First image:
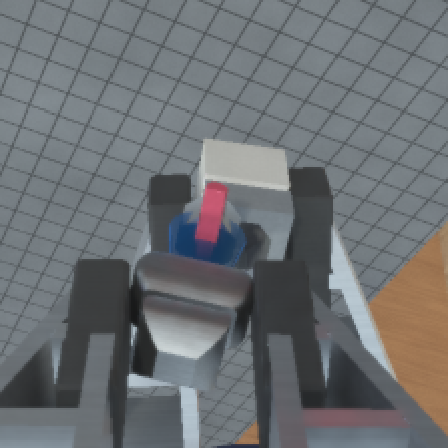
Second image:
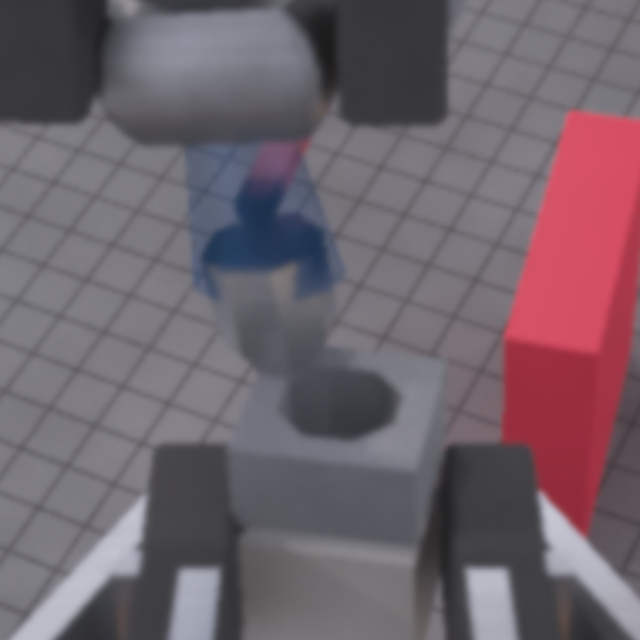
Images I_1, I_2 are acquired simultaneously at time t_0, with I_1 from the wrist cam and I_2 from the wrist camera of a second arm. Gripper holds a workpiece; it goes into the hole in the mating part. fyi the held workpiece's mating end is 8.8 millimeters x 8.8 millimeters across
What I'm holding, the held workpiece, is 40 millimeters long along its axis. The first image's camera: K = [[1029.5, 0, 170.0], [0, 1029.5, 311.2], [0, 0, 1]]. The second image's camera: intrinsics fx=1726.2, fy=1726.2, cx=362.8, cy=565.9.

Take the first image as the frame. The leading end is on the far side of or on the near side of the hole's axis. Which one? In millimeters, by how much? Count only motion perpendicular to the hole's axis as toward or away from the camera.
6.7 mm to the near side
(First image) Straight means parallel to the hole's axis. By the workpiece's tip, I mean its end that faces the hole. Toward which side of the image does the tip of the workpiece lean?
Right
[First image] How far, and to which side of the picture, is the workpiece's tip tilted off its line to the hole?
7.7° to the right
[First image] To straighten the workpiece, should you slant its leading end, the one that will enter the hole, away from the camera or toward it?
toward
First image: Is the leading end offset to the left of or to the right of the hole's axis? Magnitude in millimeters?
4.4 mm left
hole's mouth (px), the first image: [241, 246]
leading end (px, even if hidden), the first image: [212, 213]
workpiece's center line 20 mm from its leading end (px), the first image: [195, 283]
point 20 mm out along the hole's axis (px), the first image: [246, 320]
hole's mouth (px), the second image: [340, 403]
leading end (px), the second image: [283, 347]
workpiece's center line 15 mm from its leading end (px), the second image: [247, 177]
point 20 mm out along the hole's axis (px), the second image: [333, 168]
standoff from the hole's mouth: 0.6 mm
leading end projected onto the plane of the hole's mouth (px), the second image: [284, 353]
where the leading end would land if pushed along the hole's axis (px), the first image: [212, 211]
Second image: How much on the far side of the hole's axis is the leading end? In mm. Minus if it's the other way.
6.8
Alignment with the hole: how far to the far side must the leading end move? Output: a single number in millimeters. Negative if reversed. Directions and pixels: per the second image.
-6.8
